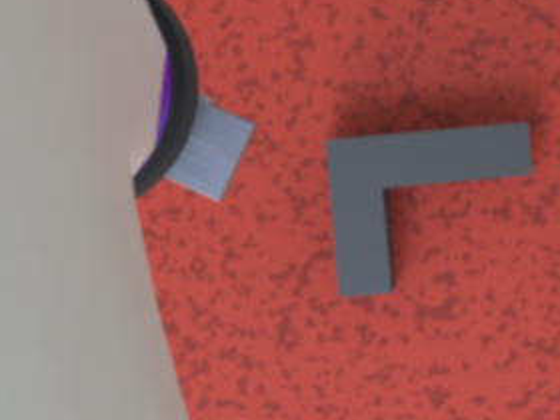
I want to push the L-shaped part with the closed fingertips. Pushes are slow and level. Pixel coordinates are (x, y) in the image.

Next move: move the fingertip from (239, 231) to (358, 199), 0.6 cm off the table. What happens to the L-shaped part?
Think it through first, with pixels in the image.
In the image, it goes mostly right.
The center of mass is at (407, 185).
The push's line passes through the center of mass.
Pushing right, through the center of mass, slides it with almost no turn.
Answer: It slides along with almost no turn.
